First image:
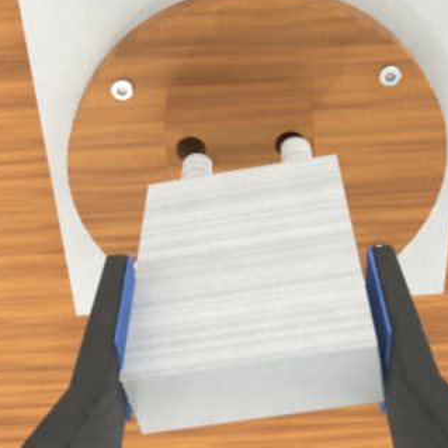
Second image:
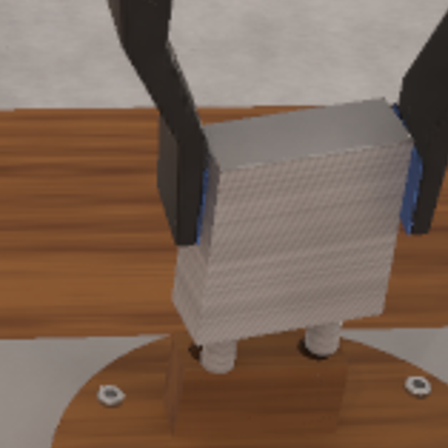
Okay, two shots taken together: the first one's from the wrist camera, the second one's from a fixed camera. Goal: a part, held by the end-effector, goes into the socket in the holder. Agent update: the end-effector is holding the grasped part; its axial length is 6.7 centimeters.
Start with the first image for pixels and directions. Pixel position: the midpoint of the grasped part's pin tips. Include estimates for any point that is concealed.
[246, 155]
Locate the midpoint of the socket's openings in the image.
[240, 147]
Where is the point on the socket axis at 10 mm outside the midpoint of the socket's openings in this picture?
[242, 170]
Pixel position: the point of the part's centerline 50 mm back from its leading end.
[251, 311]
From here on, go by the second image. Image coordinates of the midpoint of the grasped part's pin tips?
[269, 354]
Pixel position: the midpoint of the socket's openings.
[260, 349]
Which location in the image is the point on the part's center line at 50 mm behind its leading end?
[294, 192]
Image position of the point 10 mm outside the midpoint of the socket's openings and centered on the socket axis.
[266, 317]
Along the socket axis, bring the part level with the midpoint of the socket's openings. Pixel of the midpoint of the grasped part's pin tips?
[268, 356]
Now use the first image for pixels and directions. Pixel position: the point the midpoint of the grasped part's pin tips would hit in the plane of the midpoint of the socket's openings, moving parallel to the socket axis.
[245, 154]
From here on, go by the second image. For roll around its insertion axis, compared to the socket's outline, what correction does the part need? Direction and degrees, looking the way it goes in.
Clockwise 9°
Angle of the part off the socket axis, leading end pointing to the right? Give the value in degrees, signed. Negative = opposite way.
1
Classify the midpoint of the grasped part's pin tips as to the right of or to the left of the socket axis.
Right
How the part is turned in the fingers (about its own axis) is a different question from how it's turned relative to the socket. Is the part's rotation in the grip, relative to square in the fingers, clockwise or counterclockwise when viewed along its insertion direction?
Counterclockwise
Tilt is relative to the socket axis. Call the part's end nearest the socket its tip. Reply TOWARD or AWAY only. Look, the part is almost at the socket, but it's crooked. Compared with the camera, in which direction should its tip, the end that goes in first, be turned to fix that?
TOWARD
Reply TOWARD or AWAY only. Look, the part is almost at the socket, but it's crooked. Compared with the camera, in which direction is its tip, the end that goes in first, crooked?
AWAY
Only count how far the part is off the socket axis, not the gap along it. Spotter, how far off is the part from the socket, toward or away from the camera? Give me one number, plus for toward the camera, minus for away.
+1.8 mm
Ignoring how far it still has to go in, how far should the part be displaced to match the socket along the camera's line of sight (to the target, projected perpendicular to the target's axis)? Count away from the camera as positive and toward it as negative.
+1.8 mm
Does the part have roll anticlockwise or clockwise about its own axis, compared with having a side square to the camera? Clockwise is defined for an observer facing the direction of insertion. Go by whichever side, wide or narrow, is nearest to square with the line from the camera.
Anticlockwise
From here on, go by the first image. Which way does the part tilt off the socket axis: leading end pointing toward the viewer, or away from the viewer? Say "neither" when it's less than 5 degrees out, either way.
neither
